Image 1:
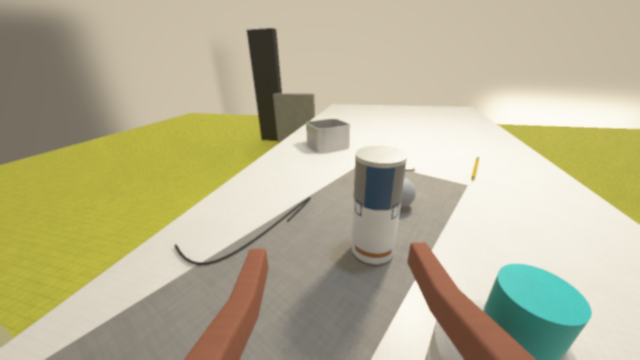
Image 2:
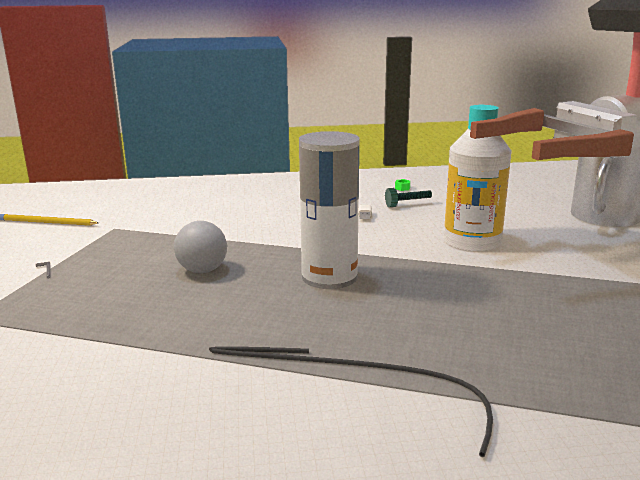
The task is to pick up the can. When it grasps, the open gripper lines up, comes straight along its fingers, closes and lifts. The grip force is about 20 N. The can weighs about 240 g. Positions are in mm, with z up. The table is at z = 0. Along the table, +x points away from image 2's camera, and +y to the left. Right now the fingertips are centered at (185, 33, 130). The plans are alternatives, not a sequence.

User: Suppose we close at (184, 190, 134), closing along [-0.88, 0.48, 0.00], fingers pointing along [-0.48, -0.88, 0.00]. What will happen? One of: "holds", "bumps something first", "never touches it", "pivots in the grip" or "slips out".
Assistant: holds

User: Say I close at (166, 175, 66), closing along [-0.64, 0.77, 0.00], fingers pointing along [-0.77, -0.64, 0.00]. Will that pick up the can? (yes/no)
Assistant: yes

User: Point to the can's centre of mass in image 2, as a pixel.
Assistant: (329, 210)
